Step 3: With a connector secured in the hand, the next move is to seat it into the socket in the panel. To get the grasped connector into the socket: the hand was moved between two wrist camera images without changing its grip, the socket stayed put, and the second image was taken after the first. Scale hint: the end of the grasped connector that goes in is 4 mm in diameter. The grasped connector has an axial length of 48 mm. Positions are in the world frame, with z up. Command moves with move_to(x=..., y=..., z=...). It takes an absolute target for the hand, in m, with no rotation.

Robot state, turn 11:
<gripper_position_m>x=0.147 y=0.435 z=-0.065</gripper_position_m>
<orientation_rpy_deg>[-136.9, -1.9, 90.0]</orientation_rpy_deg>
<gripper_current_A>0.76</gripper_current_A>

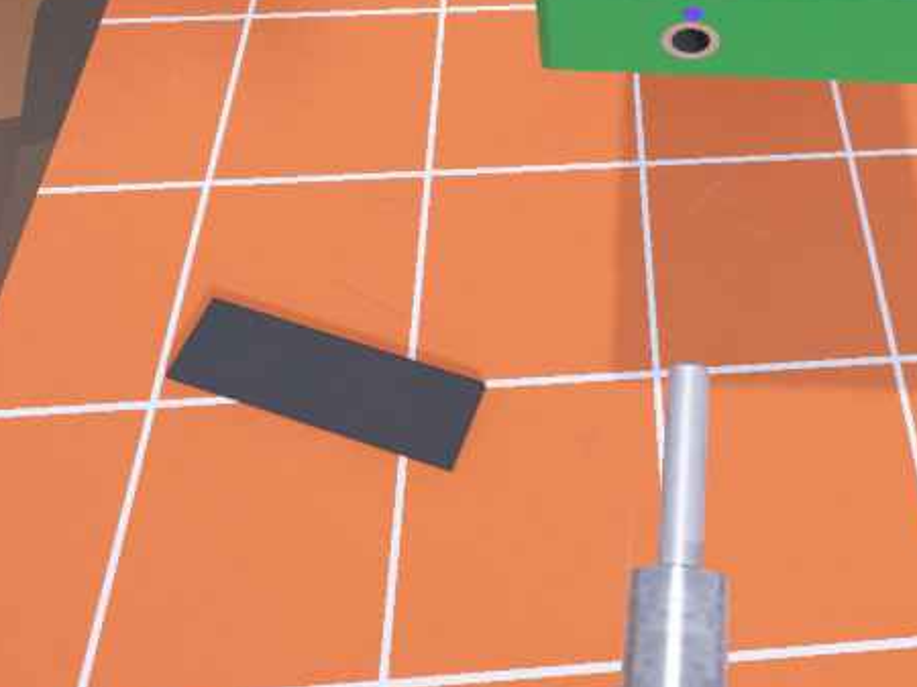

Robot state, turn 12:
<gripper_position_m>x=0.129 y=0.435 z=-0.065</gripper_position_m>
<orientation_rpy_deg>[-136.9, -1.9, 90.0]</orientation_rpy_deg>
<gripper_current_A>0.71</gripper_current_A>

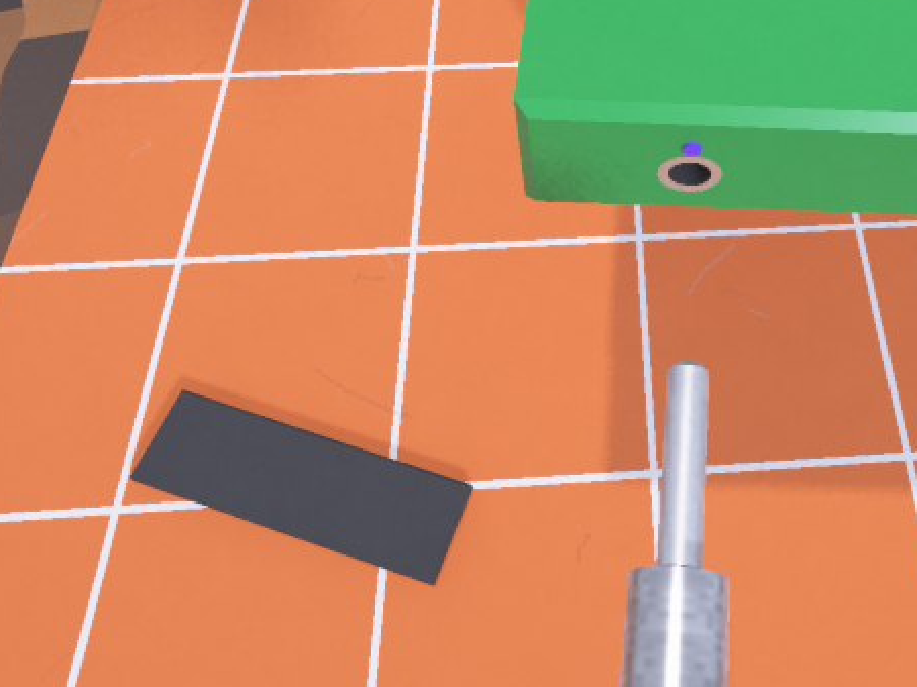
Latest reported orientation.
[-136.9, -1.9, 90.0]

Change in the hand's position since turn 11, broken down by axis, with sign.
x=-0.018 y=0.000 z=0.000

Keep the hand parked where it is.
move_to(x=0.129, y=0.435, z=-0.065)
